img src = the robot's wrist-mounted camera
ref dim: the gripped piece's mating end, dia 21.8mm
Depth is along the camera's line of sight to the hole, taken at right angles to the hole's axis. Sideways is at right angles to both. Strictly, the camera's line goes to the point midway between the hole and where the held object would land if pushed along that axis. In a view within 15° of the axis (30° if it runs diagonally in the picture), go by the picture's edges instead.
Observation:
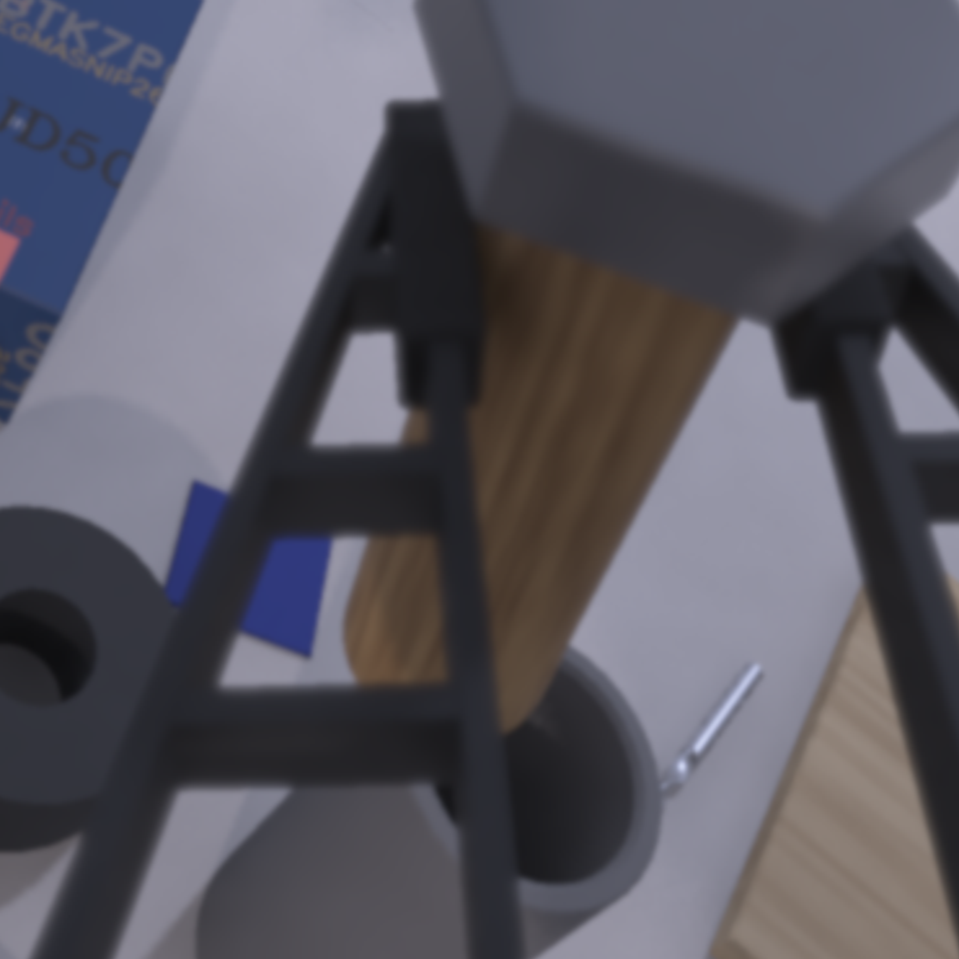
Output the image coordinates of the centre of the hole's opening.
(533, 759)
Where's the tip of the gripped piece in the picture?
(443, 648)
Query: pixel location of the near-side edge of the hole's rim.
(462, 830)
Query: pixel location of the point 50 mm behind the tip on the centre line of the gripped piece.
(557, 376)
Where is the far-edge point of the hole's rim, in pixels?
(598, 694)
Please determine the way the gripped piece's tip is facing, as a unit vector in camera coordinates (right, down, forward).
[-0.14, 0.69, 0.71]
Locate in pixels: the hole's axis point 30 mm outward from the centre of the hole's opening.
(667, 643)
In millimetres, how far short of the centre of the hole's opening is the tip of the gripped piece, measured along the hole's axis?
21 mm
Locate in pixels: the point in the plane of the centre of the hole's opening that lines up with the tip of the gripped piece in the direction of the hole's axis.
(362, 731)
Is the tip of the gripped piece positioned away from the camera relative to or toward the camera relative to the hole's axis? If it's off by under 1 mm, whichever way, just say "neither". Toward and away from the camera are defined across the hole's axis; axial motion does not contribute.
Toward
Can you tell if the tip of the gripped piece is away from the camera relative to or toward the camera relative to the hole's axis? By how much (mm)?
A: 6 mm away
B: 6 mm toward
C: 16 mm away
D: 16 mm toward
D
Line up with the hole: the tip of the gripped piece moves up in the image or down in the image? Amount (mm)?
Down, 15 mm
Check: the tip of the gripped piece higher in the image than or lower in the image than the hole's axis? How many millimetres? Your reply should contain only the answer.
Higher, 15 mm
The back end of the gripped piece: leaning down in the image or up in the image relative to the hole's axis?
Up
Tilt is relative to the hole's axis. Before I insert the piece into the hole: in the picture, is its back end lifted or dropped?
Lifted
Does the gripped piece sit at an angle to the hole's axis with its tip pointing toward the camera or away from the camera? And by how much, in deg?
Away, 11°
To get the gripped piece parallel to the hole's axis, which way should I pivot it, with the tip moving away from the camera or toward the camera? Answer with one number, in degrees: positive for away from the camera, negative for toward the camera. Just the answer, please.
-11
